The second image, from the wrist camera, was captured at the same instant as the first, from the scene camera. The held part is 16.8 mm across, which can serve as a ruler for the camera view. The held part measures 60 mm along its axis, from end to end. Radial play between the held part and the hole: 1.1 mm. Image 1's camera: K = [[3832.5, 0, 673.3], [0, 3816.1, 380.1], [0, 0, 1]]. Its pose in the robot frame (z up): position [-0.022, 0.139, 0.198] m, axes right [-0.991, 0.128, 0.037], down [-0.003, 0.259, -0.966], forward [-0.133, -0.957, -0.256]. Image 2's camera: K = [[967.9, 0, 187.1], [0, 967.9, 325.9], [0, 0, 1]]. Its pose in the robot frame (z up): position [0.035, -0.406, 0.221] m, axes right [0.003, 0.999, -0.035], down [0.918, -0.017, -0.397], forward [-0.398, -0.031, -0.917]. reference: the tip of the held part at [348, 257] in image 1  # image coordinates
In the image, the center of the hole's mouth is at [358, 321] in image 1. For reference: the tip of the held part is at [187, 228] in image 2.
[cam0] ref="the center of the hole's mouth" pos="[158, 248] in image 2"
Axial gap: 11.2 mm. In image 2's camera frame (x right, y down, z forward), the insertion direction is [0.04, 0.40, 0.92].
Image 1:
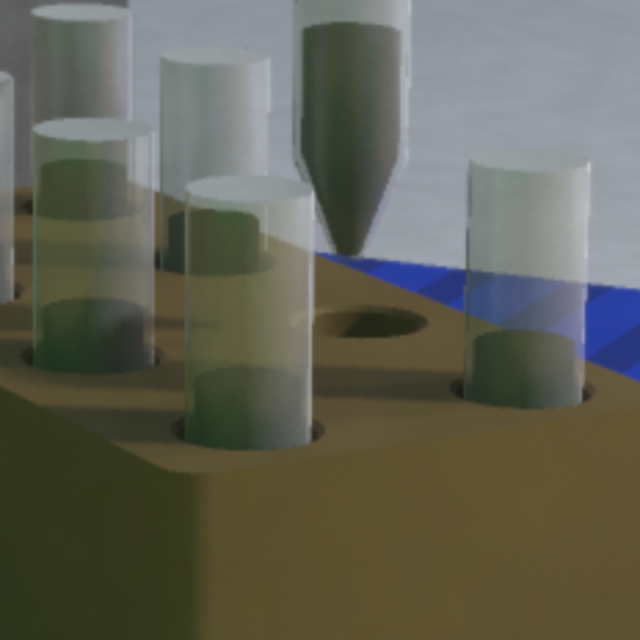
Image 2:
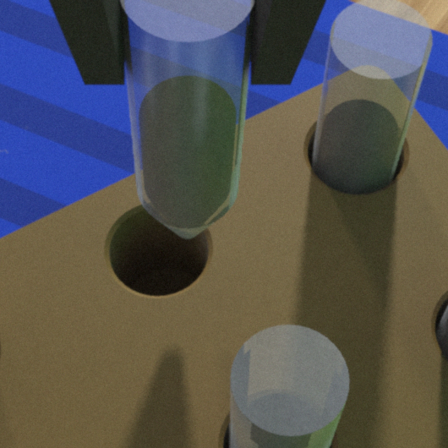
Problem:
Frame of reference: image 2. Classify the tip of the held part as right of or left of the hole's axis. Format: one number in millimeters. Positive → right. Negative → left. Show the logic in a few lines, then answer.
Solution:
Lower end at [187, 228], hole at [158, 248]
Gap along the axis ≈ 11.2 mm
Pushed straight in, it lands at [189, 257]
Its miss has a component of 30.1 px right
Scale that way ≈ 5.28 px/mm
Offset = 30.1 / 5.28 = 5.7 mm
Answer: 5.7

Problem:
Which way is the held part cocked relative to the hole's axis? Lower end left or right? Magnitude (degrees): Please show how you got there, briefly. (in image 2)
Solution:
Lower end at [187, 228]
50 mm back along its center line: [187, 42]
If it were straight, that would be at [174, 41]
The difference has a component of 13.3 px right
At about 7.64 px/mm, that's 13.3 / 7.64 = 1.7 mm
Its tail end leans asin(1.7 / 50) = 2° that way, so its lower end points left
Answer: 2 degrees left

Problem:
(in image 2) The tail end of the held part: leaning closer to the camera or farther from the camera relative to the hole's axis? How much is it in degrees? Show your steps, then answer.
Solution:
If it were straight, the held part would be seen about 29° from end-on
It's seen about 29° from end-on
Its tail end leans 29 - 29 = 0°
Answer: 0 degrees

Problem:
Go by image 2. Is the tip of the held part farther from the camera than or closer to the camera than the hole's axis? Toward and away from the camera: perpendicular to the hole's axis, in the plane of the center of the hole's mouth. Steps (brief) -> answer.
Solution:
Image 2: lower end at [187, 228], hole at [158, 248]
Image 1: lower end at [348, 257], hole at [358, 321]
Let g be the gap along the axis, d the offset away from image 2's camera, and s the offset to the right in image 2
s ≈ 5.7 mm
In image 2 it looks 2.9 mm out along the axis: 0.47 g + 0.88 d - 0.03 s = 2.9
In image 1 it looks 9.4 mm out along the axis: 0.97 g + 0.04 d - 0.24 s = 9.4
Solving: g = 11.2 mm, d = -2.5 mm
Answer: Closer
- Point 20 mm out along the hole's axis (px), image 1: [361, 191]
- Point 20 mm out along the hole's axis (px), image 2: [151, 193]
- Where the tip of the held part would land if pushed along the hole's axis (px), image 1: [347, 331]
